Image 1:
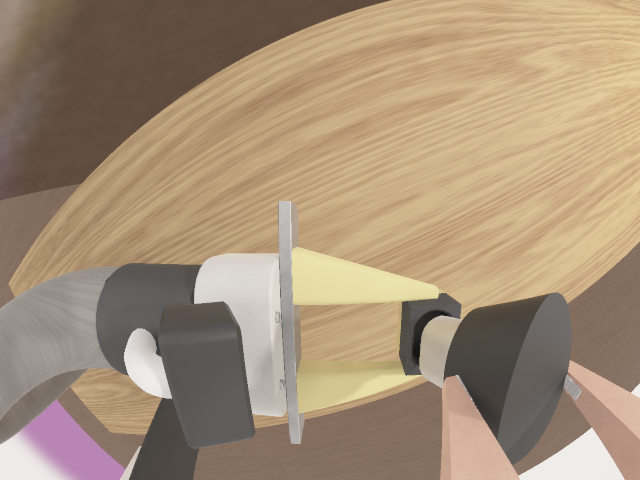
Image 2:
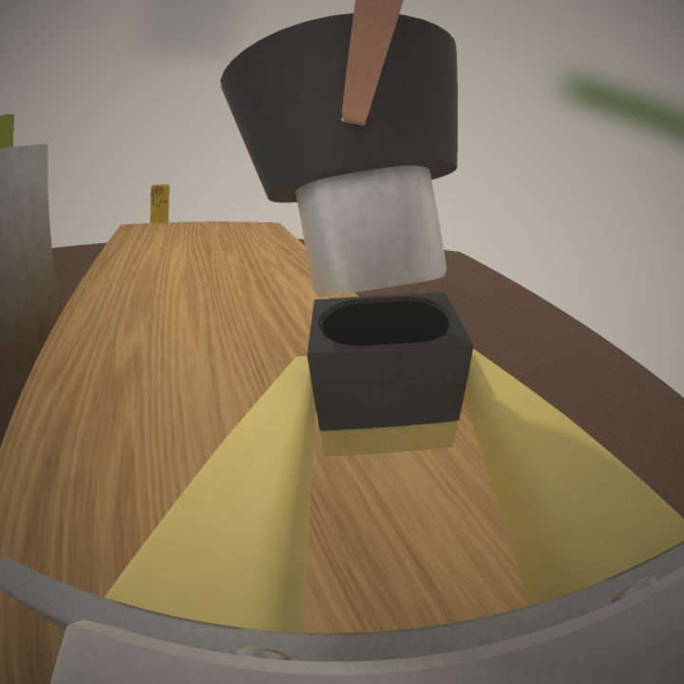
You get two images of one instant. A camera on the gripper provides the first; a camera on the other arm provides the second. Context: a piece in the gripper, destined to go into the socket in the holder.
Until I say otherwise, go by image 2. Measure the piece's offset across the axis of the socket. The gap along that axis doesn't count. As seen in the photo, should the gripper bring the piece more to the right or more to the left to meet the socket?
It should bring it more to the right.
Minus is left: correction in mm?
1.1 mm
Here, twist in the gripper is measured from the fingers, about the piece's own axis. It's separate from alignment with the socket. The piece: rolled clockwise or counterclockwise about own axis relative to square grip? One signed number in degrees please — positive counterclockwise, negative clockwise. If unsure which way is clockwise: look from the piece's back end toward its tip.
-1
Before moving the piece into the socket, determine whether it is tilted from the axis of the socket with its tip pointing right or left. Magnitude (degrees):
right, 8°
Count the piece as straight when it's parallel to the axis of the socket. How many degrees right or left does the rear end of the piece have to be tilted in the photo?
8° right.
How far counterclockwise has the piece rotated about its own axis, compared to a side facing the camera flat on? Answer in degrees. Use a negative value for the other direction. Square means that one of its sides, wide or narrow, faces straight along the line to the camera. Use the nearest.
+2
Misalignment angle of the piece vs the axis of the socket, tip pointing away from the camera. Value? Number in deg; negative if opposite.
-21
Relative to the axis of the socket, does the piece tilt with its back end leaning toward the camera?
no
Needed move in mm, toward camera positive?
-1.7 mm
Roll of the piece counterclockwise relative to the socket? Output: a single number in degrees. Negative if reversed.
-2
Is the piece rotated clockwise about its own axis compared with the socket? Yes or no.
yes
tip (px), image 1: [436, 348]
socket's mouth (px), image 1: [434, 342]
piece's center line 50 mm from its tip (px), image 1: [527, 382]
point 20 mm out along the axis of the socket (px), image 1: [445, 360]
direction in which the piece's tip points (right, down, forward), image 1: [-0.25, 0.08, 0.97]
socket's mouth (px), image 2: [386, 318]
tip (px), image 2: [380, 285]
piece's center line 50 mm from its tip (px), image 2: [342, 83]
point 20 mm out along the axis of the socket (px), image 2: [385, 239]
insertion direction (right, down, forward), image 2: [0.06, 0.82, 0.57]
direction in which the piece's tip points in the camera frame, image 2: [0.17, 0.96, 0.22]
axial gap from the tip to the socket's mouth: 9.8 mm
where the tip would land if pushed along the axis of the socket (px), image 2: [381, 322]
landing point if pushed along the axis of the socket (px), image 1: [431, 339]
